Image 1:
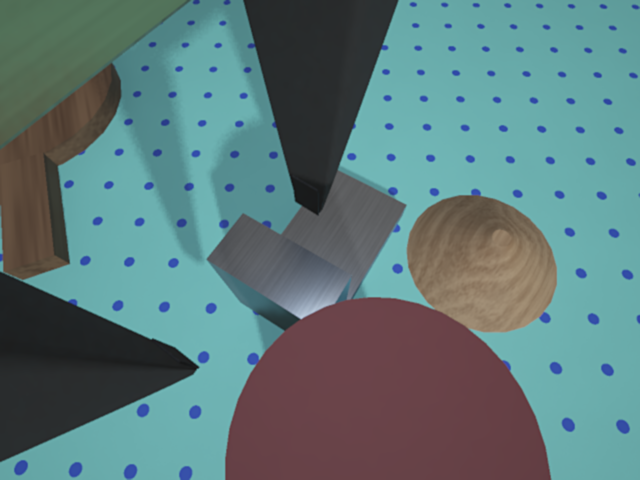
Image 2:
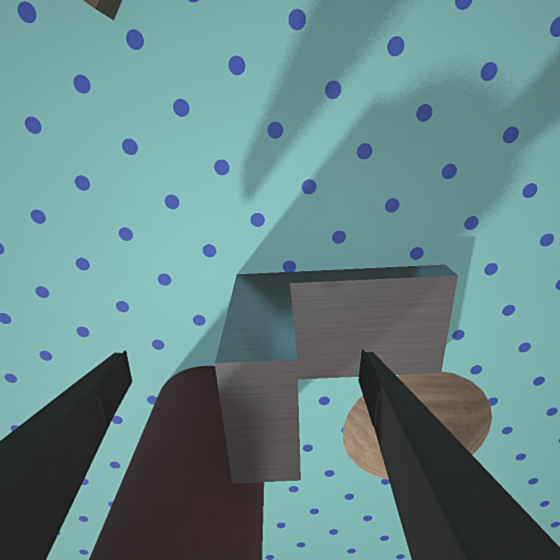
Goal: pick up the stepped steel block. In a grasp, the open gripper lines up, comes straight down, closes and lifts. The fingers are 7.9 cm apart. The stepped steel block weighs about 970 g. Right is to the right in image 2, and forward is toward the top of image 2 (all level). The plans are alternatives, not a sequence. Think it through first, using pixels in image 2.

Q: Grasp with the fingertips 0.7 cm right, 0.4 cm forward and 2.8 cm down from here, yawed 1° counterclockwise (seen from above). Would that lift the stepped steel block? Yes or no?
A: Open fingertips: (169, 315) and (361, 313)
Their height above the table: 2.1 cm
Way in: clear.
The fingers overlap it by 4.4 cm from their tips.
Width at the pads: 2.3 cm
Once gripped, the pads press on it head-on.
Weight: about 970 g
Center of mass: (305, 347), 2.3 cm horizontally from the middle of where it's gripped
The pads can hold that.
Answer: Yes

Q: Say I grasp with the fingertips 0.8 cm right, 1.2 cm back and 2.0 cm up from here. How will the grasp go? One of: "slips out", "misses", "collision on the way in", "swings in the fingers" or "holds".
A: Open fingertips: (139, 437) and (396, 435)
Their height above the table: 6.9 cm
Way in: clear.
Between the pads: nothing. They close 0.4 cm short of it.
Answer: misses

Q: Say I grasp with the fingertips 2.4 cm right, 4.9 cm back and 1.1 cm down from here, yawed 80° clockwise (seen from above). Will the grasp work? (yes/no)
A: Open fingertips: (293, 368) and (319, 501)
Their height above the table: 3.8 cm
Way in: a finger hits the stepped steel block at (299, 422).
Answer: no

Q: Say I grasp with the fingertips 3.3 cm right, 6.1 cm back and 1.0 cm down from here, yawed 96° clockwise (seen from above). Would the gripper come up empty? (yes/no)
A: Open fingertips: (312, 520) and (343, 394)
Their height above the table: 3.9 cm
Way in: clear.
Between the pads: nothing. They close 1.0 cm to the side of it.
Answer: yes

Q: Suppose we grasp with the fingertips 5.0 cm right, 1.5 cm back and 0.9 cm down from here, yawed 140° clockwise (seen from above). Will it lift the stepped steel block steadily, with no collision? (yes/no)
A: Open fingertips: (298, 432) and (470, 325)
Their height above the table: 4.0 cm
Way in: a finger hits the stepped steel block at (292, 480).
Answer: no
